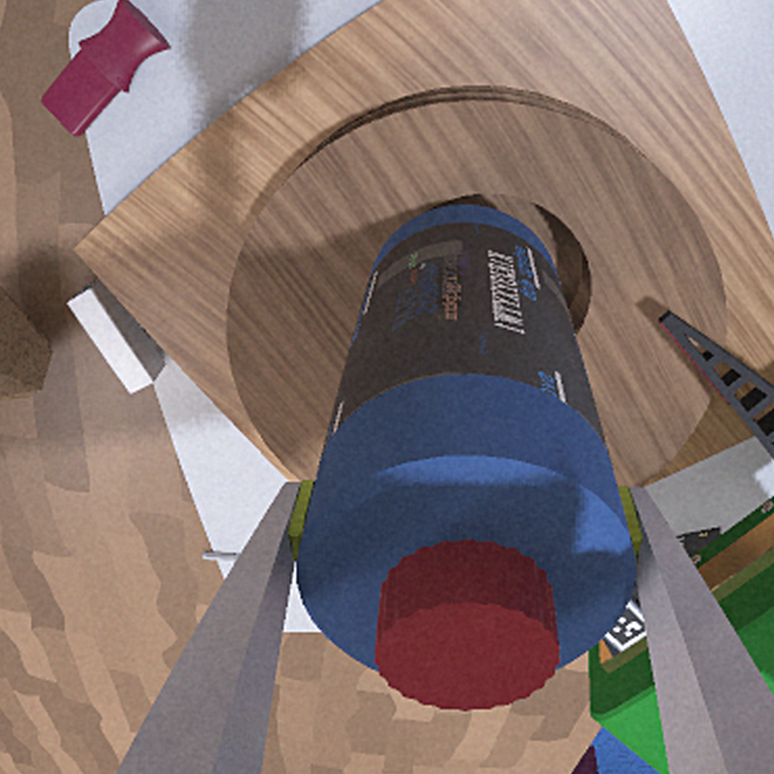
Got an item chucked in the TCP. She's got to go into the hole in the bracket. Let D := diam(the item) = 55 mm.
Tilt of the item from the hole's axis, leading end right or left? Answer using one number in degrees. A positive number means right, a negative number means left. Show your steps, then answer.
Leading end at [463, 291]
50 mm back along its center line: [464, 380]
If it were straight, that would be at [464, 380]
The difference has a component of 0.0 px left
At about 4.33 px/mm, that's 0.0 / 4.33 = 0.0 mm
Its back end leans asin(0.0 / 50) = 0° that way
Answer: 0
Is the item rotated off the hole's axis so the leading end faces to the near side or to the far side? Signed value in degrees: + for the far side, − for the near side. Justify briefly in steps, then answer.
Leading end at [463, 291]
50 mm back along its center line: [464, 380]
If it were straight, that would be at [464, 380]
The difference has a component of 0.0 px to the far side
At about 3.68 px/mm, that's 0.0 / 3.68 = 0.0 mm
Its back end leans asin(0.0 / 50) = 0° that way
Answer: 0
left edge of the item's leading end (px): [377, 296]
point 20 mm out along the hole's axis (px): [489, 322]
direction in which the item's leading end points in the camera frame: [-0.03, -0.65, 0.76]
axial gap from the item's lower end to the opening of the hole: 5.9 mm
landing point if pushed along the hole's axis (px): [463, 283]
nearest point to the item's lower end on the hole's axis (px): [488, 301]
